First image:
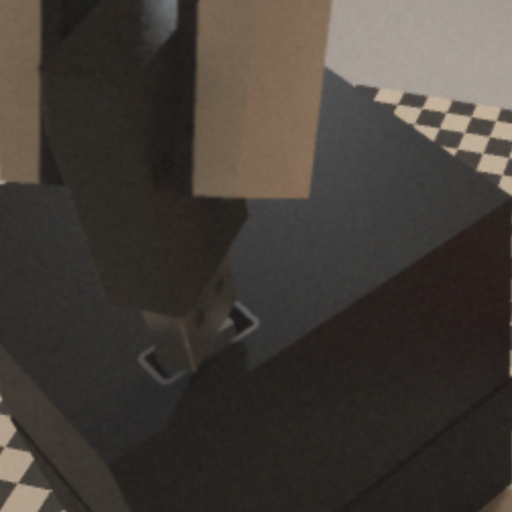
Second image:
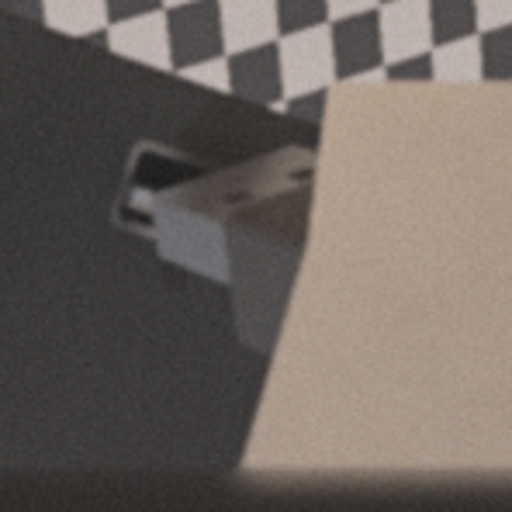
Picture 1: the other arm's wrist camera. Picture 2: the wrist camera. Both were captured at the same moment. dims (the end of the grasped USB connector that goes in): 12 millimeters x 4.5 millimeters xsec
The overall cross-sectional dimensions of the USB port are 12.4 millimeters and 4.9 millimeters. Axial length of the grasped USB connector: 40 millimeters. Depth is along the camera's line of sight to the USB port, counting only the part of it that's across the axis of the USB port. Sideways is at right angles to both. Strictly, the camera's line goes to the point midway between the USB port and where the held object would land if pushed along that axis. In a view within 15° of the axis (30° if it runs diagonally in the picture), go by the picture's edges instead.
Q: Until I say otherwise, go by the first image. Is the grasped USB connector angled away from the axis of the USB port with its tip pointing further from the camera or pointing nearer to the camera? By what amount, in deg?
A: 0.2 degrees nearer

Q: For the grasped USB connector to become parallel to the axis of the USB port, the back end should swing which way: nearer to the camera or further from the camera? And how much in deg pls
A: 0.2 degrees nearer

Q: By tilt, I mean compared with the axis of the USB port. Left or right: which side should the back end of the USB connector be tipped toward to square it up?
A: Left

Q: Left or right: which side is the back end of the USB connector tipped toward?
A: Right

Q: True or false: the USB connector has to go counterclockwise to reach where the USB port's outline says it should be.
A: False.

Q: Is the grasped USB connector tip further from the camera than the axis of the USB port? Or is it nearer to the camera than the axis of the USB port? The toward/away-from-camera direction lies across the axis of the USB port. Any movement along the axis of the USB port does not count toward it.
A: nearer

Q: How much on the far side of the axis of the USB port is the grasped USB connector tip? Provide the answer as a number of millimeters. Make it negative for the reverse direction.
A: -1.0
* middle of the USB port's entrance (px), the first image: [199, 340]
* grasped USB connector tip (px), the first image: [199, 330]
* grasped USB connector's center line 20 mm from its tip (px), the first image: [166, 203]
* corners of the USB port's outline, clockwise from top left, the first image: [142, 357], [231, 302], [255, 324], [165, 381]
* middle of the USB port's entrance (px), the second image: [197, 204]
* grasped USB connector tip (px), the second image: [226, 199]
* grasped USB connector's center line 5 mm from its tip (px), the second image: [269, 215]
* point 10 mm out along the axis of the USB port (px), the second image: [286, 240]
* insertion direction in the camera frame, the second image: [-0.66, -0.21, 0.72]
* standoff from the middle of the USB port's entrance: 2.7 mm
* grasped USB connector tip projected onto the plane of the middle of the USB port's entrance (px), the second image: [202, 190]
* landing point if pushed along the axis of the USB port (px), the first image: [204, 345]
